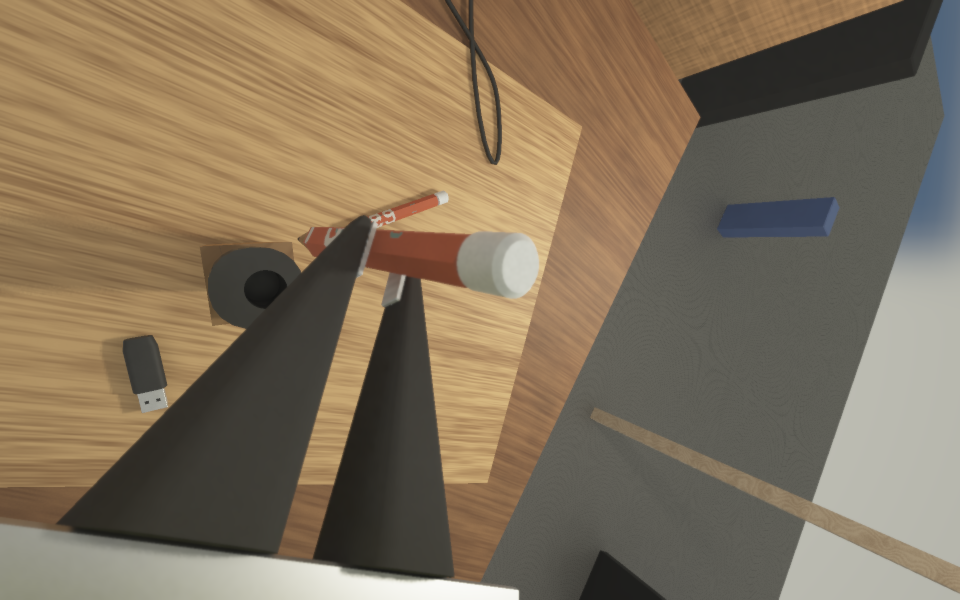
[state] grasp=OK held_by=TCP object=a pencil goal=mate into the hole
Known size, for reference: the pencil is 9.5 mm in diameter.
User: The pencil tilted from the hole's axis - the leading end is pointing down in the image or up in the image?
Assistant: Up

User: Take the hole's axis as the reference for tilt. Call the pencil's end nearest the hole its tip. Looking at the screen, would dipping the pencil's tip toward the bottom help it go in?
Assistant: Yes

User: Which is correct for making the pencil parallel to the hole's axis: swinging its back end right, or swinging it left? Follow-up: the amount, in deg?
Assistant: Left, 8°

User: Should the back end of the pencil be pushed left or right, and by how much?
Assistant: Left, 8°

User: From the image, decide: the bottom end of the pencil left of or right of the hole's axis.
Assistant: Right

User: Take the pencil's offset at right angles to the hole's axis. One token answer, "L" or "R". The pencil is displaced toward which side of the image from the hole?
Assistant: R

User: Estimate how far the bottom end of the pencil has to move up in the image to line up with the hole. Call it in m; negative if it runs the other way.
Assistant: -0.0164

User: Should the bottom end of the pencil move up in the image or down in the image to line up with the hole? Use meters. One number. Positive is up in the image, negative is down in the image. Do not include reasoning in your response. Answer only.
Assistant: -0.0164
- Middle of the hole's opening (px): (266, 289)
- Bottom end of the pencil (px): (299, 238)
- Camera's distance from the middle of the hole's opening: 15.2 cm
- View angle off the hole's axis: 7°
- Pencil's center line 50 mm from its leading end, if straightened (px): (337, 237)
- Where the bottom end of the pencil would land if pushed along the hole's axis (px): (295, 239)
